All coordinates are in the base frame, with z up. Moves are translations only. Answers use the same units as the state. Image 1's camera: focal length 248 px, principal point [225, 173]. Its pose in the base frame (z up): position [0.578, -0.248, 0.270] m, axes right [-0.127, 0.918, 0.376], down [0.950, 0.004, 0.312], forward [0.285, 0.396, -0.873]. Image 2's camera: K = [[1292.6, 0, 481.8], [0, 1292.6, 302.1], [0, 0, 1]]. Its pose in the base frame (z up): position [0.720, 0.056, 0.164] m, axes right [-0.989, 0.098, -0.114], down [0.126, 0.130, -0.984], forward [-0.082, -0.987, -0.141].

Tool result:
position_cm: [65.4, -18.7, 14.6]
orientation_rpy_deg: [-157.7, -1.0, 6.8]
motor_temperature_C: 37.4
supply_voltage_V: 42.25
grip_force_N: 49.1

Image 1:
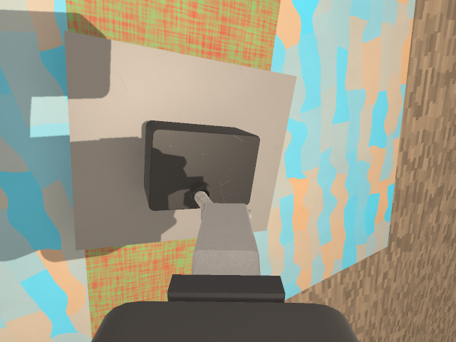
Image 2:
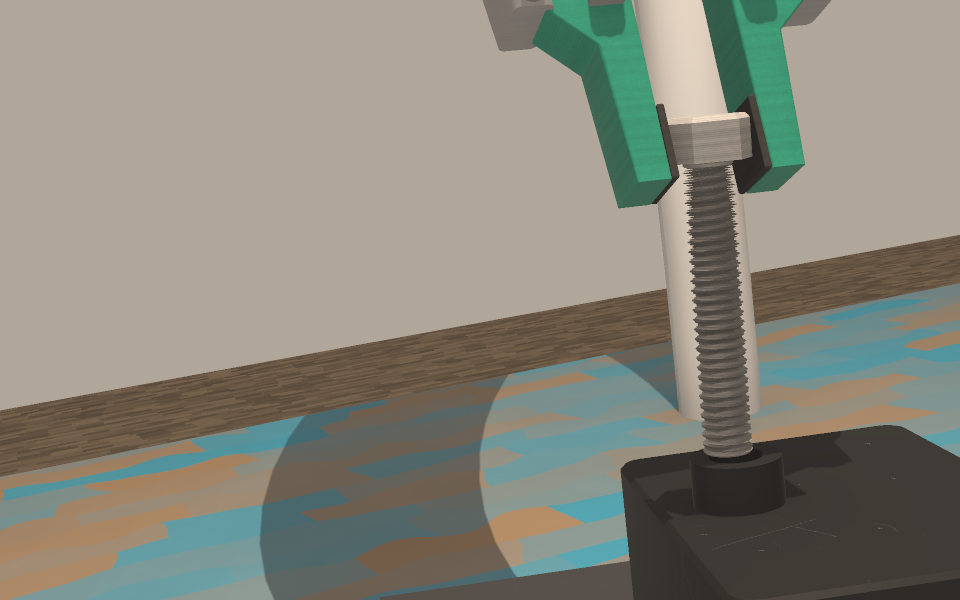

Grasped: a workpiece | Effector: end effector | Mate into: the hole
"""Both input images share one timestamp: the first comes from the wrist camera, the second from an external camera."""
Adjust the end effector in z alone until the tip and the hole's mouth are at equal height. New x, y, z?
[65.4, -18.7, 14.6]

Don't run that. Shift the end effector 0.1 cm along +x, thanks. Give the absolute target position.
[65.5, -18.7, 14.6]
